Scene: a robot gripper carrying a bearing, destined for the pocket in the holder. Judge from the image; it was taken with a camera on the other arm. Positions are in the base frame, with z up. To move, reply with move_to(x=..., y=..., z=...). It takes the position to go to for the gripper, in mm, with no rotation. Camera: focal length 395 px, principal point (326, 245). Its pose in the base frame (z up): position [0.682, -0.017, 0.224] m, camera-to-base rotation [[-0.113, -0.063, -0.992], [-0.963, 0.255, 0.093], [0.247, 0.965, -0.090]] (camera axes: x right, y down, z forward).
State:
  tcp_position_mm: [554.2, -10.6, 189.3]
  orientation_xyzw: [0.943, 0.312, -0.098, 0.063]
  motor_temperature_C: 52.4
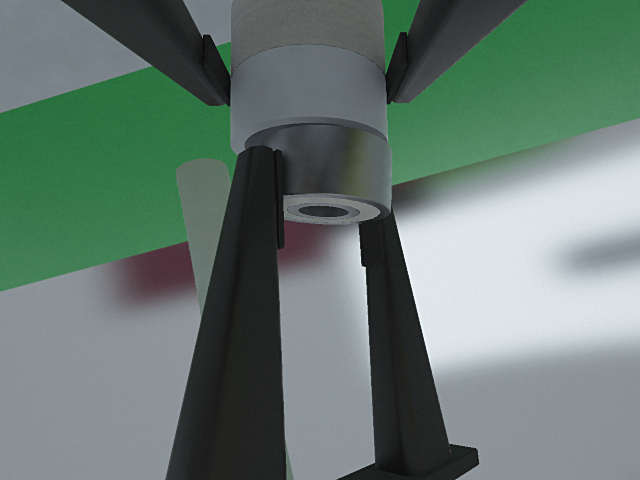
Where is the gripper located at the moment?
[554.2, -10.6, 189.3]
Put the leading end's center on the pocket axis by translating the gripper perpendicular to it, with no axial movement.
move_to(x=551.9, y=-4.9, z=188.0)
